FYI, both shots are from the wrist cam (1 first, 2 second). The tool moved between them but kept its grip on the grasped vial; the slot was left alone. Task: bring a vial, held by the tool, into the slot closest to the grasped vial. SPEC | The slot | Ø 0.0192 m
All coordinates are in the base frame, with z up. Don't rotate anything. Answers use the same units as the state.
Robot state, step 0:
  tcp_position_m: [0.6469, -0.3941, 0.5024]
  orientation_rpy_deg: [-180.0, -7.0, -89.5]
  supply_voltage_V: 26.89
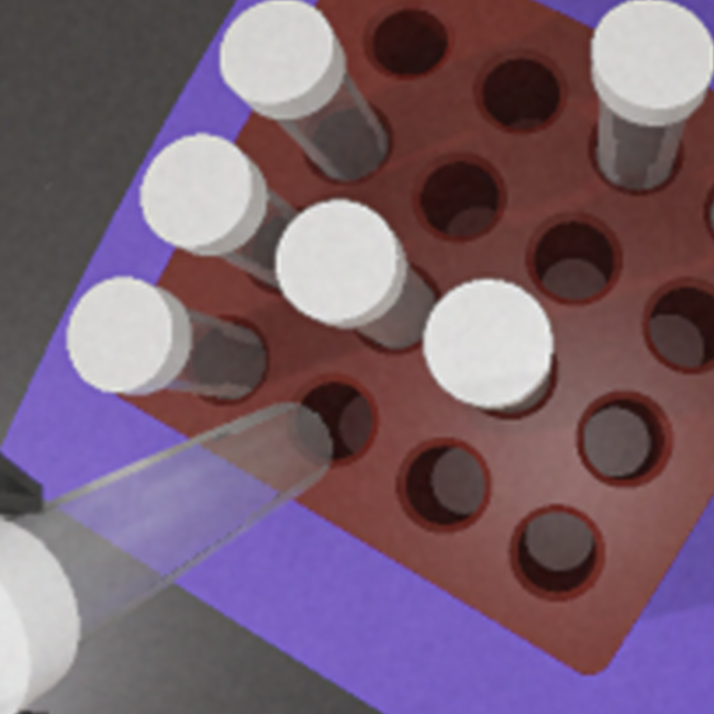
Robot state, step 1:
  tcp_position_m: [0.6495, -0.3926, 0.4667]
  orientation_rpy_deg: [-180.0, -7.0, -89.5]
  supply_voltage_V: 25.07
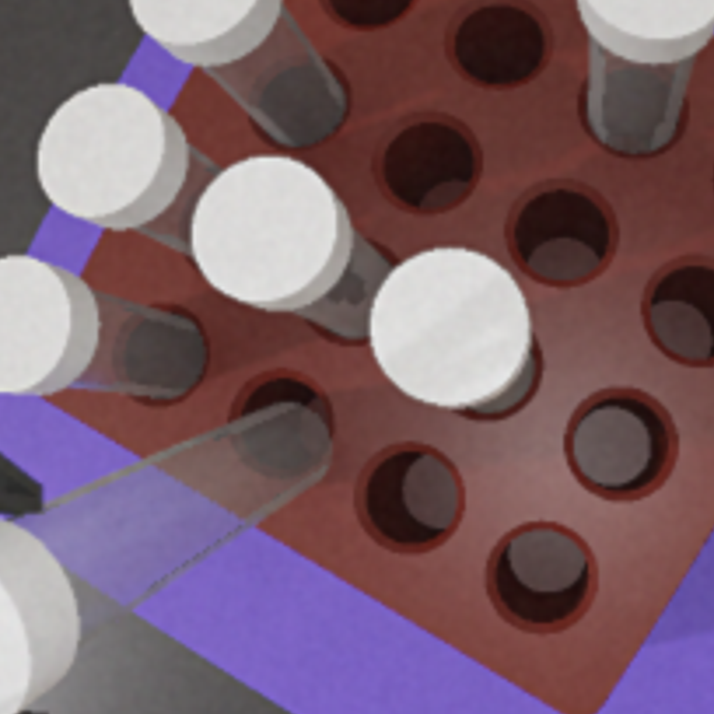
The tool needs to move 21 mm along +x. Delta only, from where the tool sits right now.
[0.0210, 0.0000, 0.0000]
